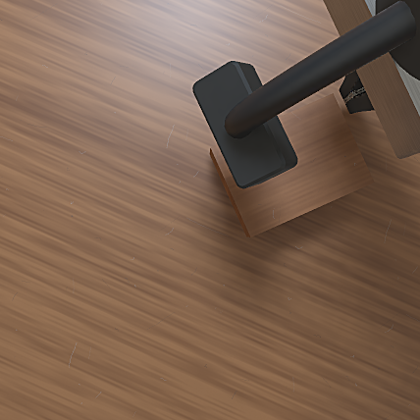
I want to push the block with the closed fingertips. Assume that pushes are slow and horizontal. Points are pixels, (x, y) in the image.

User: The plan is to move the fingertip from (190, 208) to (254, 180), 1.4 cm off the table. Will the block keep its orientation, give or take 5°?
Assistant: Yes.
